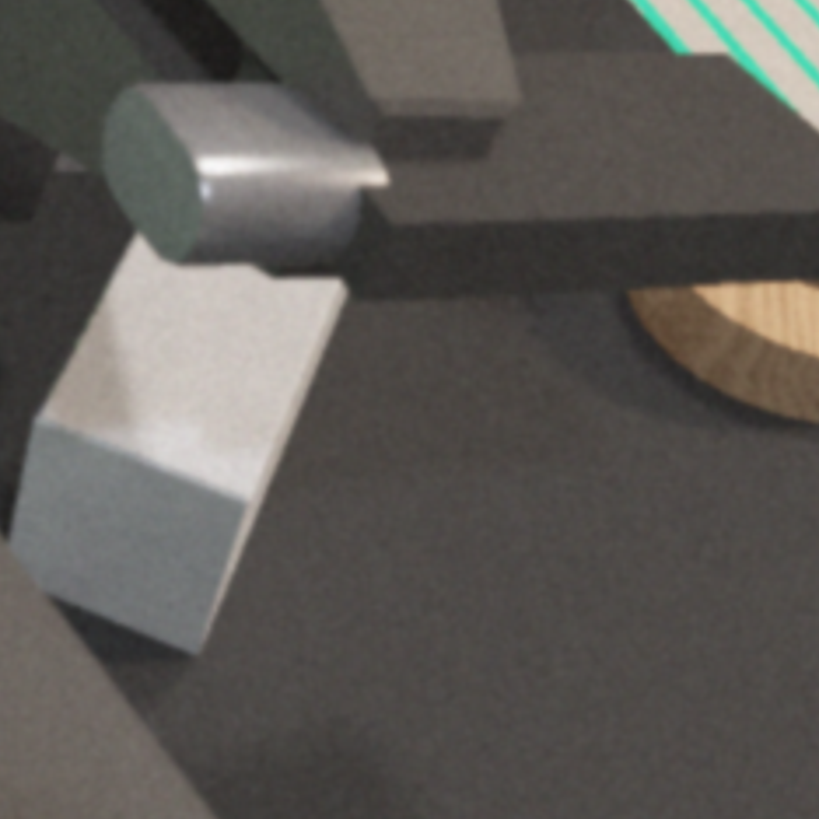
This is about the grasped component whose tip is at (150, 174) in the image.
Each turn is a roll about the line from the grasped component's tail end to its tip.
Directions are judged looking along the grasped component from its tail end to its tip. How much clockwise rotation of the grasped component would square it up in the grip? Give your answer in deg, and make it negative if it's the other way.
-4.5
